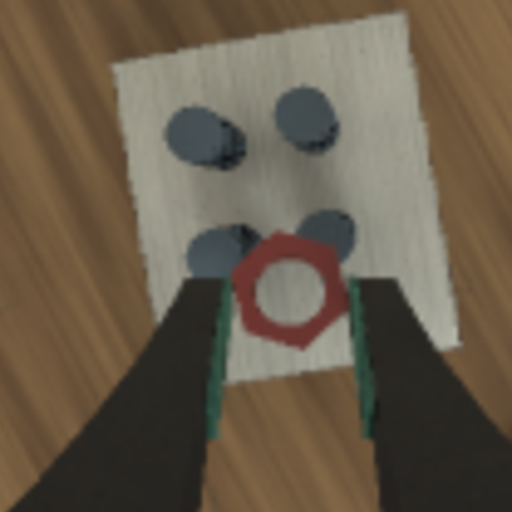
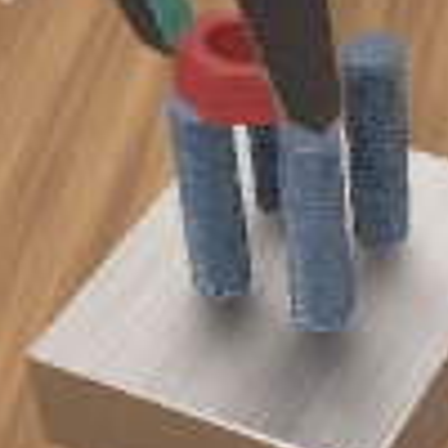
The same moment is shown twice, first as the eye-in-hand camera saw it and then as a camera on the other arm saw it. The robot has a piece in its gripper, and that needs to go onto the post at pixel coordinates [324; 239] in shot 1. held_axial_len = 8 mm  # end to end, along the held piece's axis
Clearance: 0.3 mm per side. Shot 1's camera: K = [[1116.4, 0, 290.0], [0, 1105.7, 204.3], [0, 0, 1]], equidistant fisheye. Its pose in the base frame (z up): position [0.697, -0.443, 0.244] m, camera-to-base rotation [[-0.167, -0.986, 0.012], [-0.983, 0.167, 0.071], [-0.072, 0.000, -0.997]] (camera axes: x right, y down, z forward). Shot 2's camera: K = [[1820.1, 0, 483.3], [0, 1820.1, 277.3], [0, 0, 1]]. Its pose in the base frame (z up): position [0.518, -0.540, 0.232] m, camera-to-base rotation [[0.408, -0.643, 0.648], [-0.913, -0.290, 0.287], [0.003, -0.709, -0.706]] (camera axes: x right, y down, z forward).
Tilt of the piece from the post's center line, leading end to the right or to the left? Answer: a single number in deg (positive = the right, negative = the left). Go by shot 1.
-4
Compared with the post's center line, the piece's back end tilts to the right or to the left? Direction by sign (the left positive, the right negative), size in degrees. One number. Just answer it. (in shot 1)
-4
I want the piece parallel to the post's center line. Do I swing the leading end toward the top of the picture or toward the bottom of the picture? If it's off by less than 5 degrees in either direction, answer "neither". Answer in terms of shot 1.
Up
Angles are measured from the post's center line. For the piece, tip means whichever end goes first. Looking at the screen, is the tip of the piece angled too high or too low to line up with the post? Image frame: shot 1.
Too low
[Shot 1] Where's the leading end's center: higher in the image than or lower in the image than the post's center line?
Lower
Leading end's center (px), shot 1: (290, 293)
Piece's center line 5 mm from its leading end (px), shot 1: (290, 291)
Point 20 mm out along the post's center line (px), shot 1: (318, 244)
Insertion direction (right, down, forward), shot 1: [0.07, 0.00, 1.00]
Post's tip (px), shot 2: (307, 130)
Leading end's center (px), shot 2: (239, 93)
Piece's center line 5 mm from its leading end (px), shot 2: (241, 63)
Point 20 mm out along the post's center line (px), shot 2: (298, 18)
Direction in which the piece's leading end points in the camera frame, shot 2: [-0.14, 0.76, 0.64]
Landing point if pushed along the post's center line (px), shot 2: (245, 148)
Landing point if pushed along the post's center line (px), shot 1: (294, 288)
